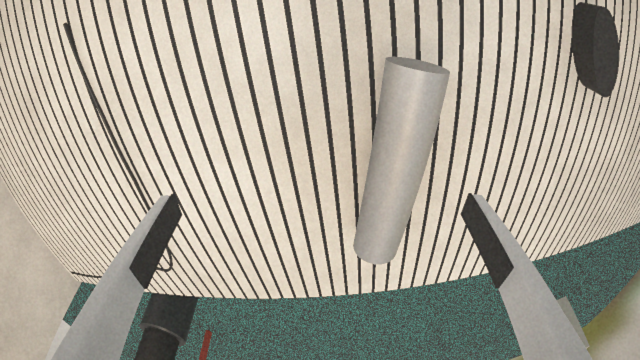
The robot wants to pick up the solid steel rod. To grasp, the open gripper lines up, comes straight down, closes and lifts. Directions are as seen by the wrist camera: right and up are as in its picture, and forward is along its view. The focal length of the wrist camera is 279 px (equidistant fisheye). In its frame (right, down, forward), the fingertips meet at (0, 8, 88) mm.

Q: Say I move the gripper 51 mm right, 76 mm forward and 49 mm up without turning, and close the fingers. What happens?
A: It swings in the fingers, since they grip too far from its center of mass.

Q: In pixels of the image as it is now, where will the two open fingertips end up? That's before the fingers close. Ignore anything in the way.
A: (323, 113) and (471, 119)
